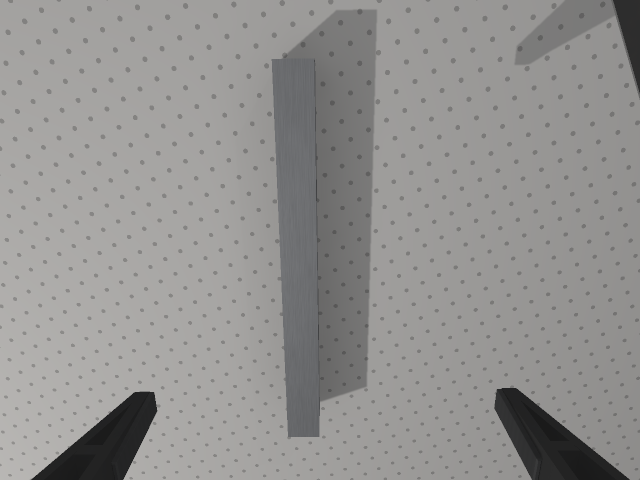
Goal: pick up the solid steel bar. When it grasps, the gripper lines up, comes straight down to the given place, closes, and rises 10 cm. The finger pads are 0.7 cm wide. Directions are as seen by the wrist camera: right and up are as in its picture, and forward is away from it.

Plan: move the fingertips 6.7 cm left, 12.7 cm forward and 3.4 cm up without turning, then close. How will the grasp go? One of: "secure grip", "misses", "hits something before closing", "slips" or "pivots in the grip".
hits something before closing
